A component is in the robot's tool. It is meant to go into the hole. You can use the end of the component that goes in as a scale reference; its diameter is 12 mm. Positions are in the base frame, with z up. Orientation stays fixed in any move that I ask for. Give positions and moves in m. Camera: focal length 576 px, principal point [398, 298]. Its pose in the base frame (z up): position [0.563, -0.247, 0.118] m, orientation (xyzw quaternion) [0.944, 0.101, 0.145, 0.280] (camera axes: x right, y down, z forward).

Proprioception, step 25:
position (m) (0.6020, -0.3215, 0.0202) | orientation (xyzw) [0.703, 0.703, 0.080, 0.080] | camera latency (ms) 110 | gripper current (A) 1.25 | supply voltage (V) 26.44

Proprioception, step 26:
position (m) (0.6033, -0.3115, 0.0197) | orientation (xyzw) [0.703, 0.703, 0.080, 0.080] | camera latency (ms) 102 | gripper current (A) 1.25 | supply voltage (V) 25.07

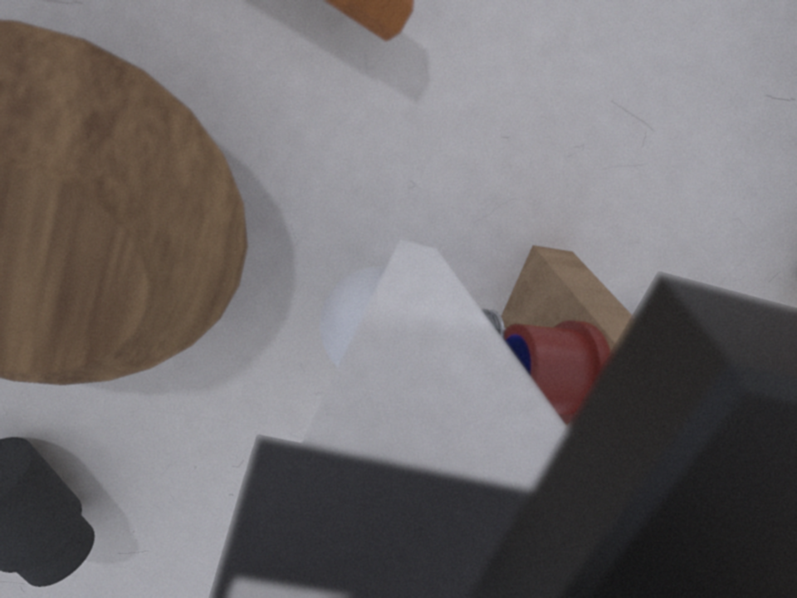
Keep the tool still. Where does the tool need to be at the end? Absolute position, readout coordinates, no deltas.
(0.6033, -0.3115, 0.0197)
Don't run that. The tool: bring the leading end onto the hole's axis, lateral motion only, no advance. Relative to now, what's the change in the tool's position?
(0.0000, 0.0008, 0.0113)
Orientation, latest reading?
[0.703, 0.703, 0.080, 0.080]
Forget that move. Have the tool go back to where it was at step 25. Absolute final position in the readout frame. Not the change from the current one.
(0.6020, -0.3215, 0.0202)
